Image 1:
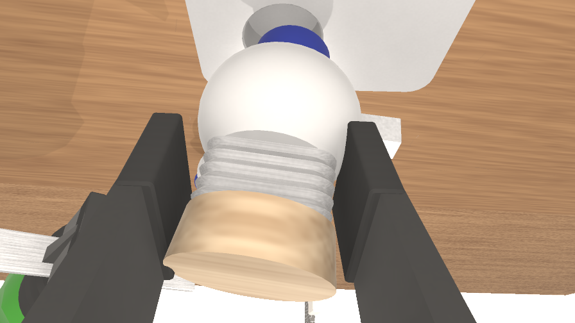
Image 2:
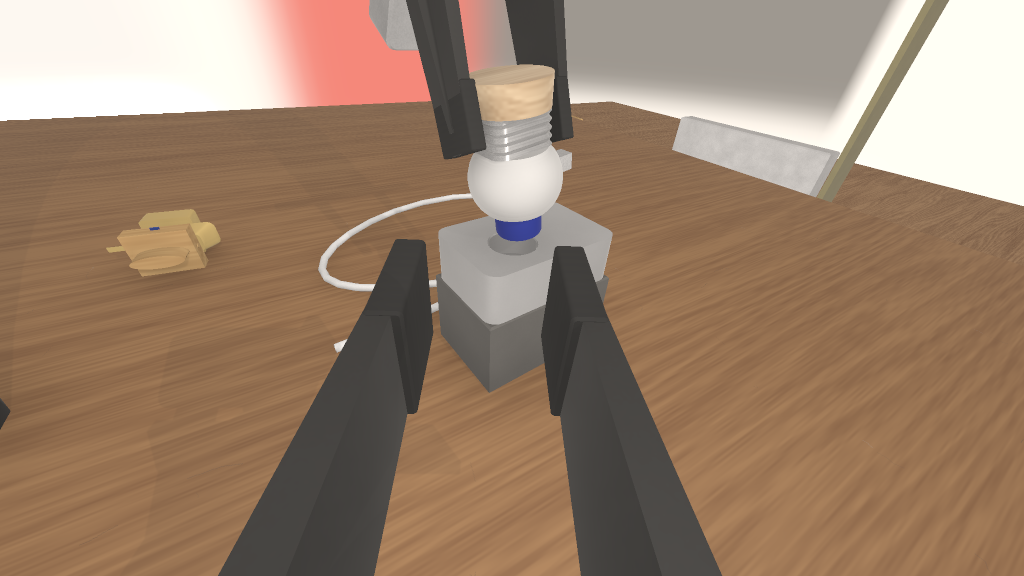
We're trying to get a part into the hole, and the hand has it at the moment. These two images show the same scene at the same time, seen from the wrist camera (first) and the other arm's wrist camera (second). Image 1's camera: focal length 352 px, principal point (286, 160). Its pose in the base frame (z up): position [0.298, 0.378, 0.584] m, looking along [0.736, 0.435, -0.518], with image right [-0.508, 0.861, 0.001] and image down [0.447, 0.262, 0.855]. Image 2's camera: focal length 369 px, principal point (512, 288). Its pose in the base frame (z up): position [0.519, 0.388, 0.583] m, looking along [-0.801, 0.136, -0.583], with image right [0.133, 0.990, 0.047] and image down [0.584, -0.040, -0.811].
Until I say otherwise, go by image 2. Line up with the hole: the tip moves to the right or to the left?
left
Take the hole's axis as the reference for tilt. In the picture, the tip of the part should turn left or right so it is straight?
left
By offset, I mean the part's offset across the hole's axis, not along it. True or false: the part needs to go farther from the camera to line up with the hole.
False
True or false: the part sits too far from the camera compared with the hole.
True
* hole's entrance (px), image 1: (282, 39)
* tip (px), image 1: (293, 55)
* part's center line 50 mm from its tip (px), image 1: (263, 207)
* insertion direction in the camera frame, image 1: [0.00, -0.86, 0.52]
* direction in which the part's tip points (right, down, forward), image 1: [0.14, -0.84, 0.53]
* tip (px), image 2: (518, 229)
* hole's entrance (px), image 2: (512, 242)
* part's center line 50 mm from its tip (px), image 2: (511, 120)
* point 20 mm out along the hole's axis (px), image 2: (515, 203)
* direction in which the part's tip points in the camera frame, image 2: [0.07, 0.76, 0.64]
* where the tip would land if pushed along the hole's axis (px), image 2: (518, 241)
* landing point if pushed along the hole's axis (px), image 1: (292, 40)
